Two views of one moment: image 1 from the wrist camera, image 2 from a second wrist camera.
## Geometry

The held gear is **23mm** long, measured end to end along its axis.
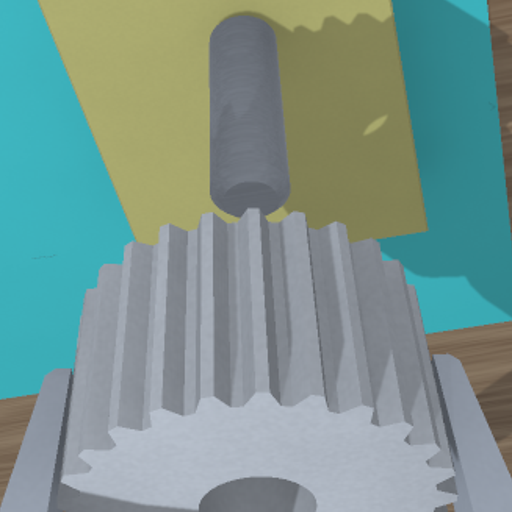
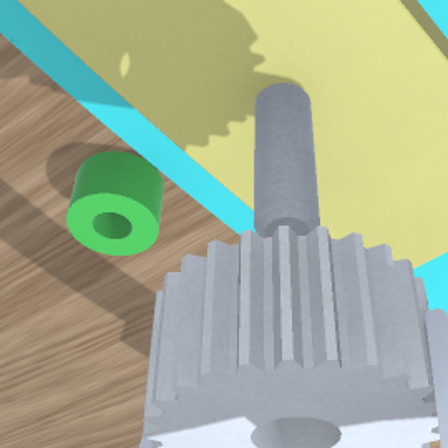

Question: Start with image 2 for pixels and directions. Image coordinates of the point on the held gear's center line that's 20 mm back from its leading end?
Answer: (295, 419)
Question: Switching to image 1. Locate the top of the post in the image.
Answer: (250, 200)
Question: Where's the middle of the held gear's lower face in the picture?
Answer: (250, 323)
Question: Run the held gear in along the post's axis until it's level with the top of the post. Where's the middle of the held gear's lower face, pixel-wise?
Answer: (245, 206)
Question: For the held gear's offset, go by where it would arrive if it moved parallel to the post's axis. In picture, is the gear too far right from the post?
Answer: No
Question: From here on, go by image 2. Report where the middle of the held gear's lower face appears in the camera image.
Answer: (291, 314)
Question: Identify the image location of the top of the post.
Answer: (287, 232)
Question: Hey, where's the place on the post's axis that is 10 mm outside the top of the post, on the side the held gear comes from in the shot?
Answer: (288, 274)
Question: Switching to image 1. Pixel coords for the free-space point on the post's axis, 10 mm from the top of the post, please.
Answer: (253, 256)
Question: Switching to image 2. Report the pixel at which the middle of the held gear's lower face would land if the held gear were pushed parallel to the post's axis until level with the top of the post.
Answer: (288, 227)
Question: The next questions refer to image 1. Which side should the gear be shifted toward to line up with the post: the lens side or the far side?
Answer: the lens side
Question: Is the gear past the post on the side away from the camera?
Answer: Yes
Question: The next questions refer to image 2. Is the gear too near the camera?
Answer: Yes
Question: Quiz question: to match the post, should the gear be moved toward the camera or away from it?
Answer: Away from it
